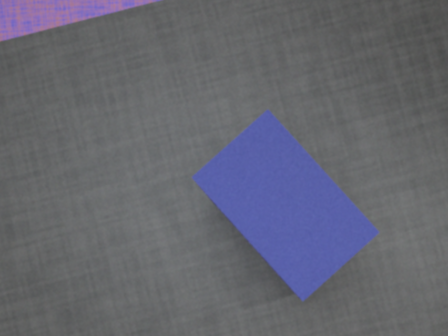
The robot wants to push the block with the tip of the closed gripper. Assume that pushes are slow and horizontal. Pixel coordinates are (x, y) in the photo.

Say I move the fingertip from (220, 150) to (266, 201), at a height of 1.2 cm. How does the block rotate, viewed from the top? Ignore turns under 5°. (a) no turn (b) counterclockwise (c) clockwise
a
